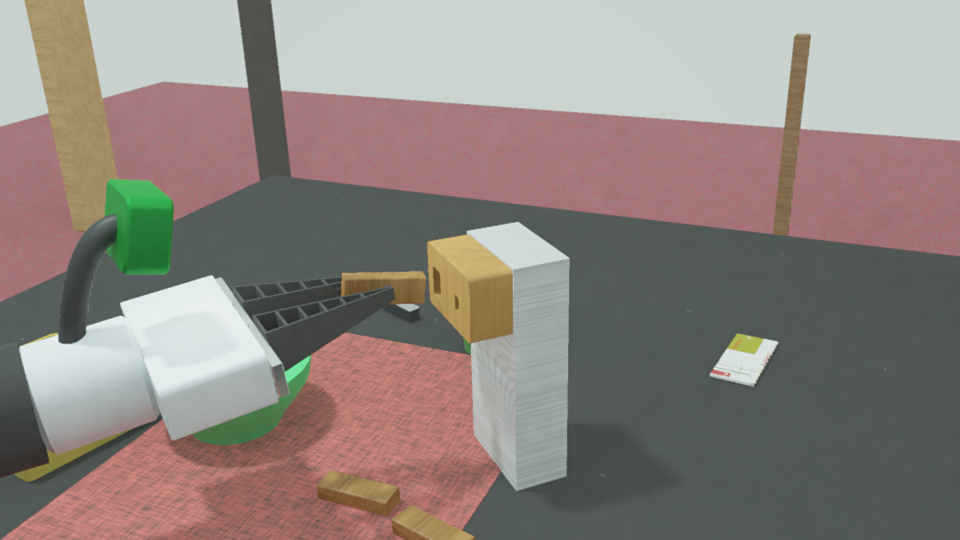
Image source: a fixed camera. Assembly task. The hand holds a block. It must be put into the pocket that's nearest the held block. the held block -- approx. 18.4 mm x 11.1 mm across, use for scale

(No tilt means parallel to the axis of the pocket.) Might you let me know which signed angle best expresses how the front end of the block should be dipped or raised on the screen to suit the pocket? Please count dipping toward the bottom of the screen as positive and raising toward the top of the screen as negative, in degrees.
-9.5°
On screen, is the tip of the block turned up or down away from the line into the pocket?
down
